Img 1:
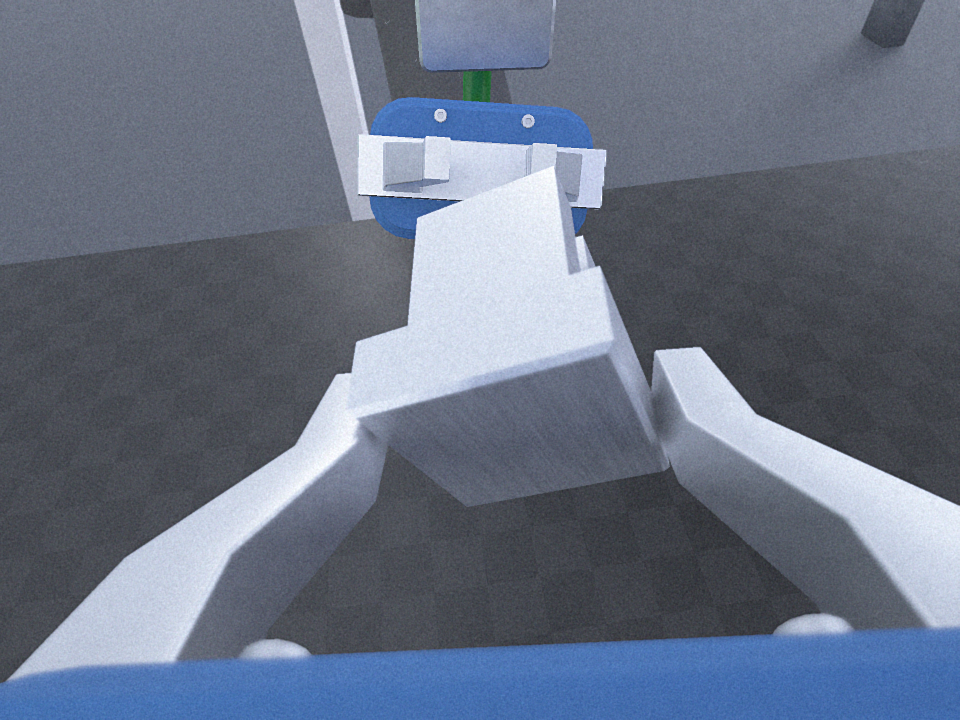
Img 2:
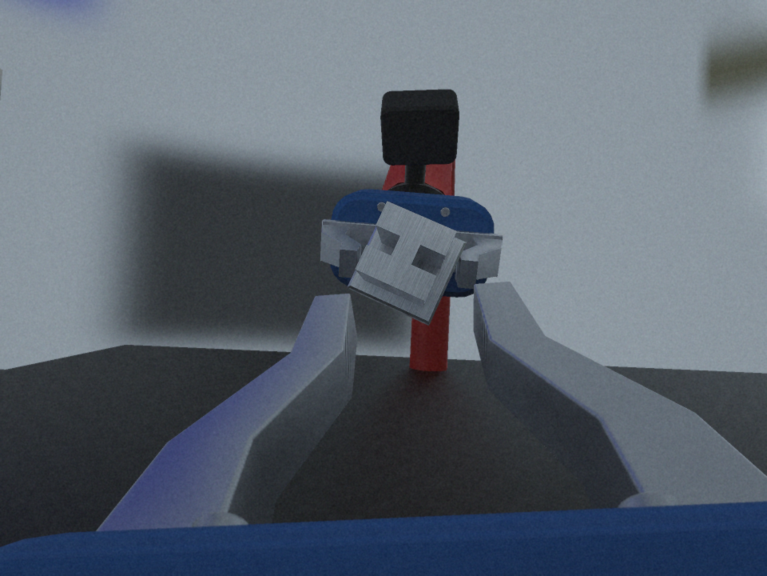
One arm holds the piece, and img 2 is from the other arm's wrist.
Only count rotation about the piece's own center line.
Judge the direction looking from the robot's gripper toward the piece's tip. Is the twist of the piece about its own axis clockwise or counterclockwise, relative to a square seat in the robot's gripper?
counterclockwise
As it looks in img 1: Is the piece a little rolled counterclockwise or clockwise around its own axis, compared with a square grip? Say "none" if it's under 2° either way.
counterclockwise
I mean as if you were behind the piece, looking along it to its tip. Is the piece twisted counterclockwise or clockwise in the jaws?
counterclockwise
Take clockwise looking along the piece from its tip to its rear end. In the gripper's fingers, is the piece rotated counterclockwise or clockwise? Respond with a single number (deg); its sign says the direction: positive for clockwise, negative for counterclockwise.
19.4
